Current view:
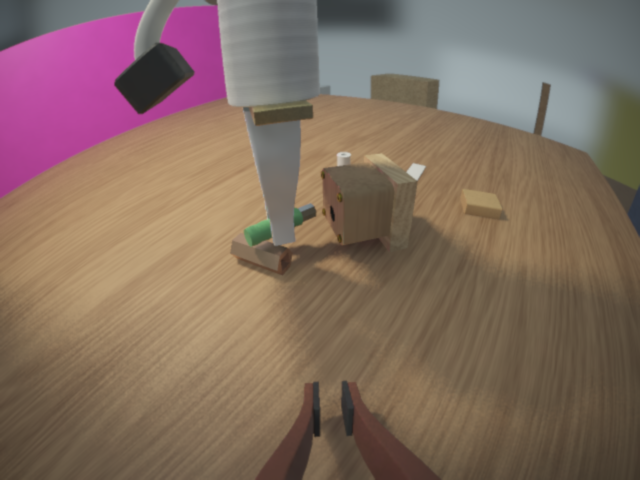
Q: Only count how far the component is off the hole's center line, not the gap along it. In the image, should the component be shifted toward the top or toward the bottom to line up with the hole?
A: Toward the bottom
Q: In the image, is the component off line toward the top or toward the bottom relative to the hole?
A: Toward the top
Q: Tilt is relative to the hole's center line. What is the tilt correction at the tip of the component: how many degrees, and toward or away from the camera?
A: 19° toward the camera
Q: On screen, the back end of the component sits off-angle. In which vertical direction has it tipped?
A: Down
